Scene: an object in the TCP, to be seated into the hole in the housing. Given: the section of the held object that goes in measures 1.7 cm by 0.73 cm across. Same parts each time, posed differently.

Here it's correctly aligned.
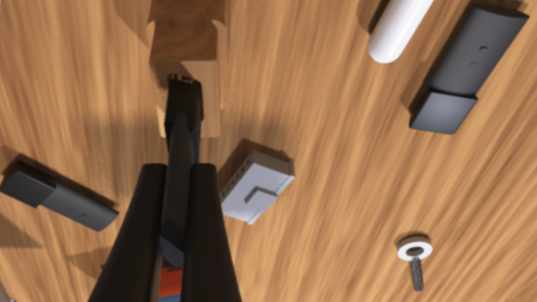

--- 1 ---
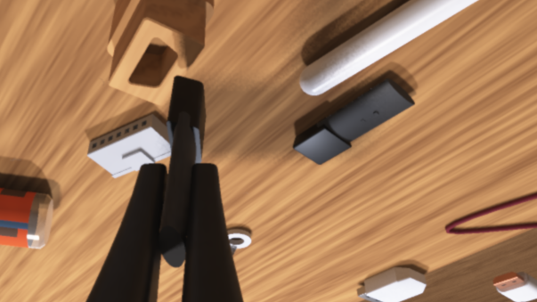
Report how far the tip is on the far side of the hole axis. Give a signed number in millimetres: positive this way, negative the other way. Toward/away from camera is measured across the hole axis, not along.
1.6
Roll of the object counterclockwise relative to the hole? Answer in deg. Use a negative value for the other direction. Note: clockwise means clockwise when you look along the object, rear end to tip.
31
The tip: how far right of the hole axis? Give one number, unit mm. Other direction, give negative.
10.2
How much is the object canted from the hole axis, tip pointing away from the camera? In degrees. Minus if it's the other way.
2

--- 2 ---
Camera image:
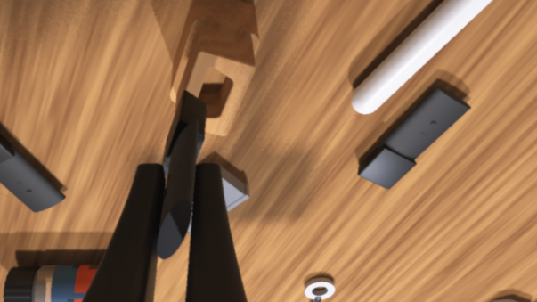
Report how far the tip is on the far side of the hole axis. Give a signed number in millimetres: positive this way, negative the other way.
-1.7
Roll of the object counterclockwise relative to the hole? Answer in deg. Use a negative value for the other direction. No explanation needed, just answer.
-1
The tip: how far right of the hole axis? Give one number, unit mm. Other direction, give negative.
-7.0
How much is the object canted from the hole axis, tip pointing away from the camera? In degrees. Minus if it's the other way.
6

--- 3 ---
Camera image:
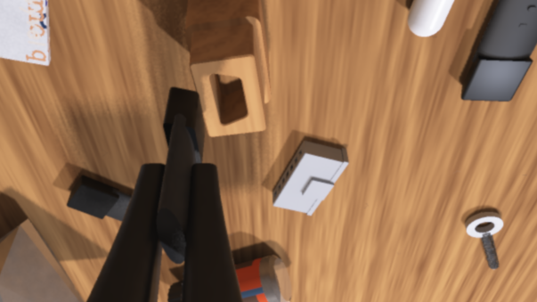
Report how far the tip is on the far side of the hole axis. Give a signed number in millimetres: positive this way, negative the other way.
1.4
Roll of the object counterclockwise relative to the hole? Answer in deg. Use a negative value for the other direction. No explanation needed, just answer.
-3
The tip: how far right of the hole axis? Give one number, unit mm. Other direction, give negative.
-10.7
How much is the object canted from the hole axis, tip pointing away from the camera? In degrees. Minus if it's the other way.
7

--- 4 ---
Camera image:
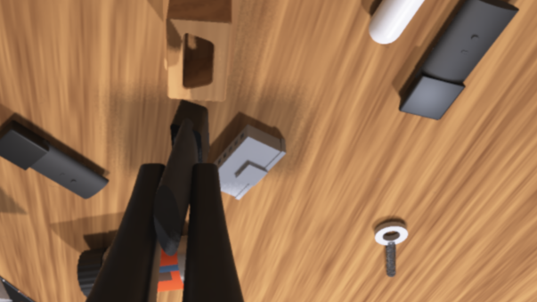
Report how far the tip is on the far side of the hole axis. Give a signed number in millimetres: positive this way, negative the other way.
11.2
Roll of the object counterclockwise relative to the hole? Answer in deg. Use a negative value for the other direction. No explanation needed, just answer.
6
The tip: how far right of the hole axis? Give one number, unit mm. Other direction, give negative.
0.7
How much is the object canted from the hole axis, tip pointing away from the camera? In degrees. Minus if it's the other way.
18

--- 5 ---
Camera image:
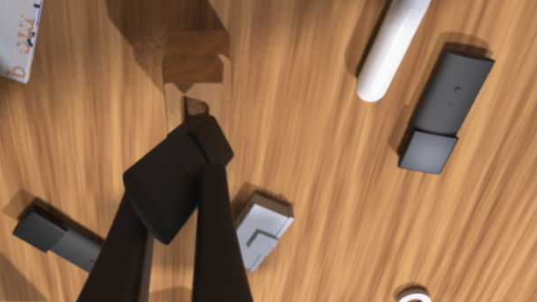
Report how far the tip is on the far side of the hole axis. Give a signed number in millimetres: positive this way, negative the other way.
-3.1
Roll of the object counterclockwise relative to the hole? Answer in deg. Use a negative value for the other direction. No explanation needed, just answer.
30
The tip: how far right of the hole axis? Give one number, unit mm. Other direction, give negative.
5.6
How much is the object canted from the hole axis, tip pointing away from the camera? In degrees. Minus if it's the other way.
11
